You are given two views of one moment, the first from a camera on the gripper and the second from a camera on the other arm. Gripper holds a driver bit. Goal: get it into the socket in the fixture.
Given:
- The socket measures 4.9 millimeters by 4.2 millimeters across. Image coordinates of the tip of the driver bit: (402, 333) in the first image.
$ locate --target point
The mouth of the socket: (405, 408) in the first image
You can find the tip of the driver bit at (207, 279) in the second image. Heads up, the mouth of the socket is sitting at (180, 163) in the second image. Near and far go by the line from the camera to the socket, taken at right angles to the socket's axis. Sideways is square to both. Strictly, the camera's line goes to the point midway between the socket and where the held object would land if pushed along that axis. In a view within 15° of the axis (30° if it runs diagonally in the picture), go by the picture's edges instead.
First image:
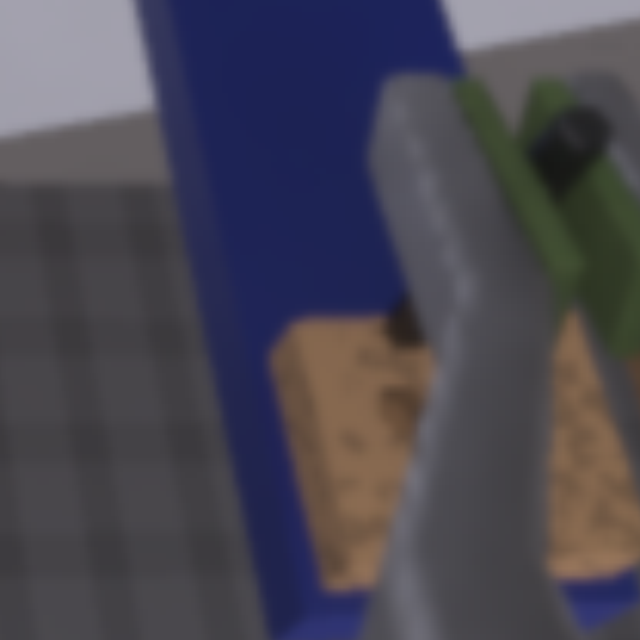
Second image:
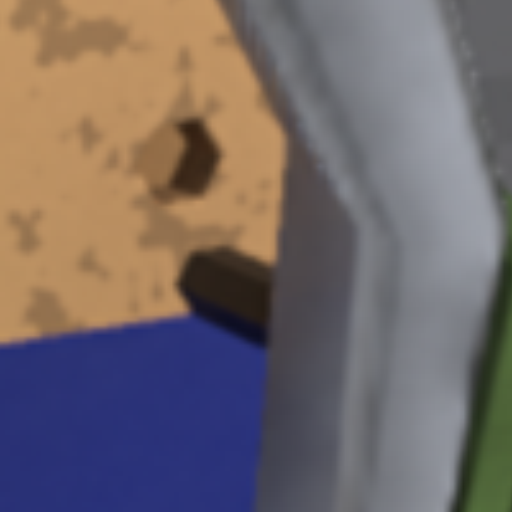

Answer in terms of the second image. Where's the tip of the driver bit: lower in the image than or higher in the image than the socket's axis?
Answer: Lower

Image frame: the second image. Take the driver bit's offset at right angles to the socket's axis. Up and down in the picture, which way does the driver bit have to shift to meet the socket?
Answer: Up

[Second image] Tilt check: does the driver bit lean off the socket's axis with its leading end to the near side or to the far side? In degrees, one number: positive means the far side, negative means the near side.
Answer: 0.0

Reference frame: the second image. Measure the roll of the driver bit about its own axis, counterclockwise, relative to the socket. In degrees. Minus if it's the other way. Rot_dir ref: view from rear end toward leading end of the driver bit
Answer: -1.9

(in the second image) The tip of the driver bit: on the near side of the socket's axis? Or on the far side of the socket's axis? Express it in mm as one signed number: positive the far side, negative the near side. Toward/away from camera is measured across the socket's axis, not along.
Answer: 2.4

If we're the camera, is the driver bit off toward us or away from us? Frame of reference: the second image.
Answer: away from us
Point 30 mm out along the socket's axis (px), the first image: (526, 287)
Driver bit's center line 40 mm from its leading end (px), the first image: (572, 143)
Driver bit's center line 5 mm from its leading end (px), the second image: (248, 298)
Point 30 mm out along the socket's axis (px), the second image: (451, 269)
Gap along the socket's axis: 3.5 mm
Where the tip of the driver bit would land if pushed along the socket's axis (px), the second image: (180, 267)
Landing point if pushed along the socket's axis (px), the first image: (391, 346)
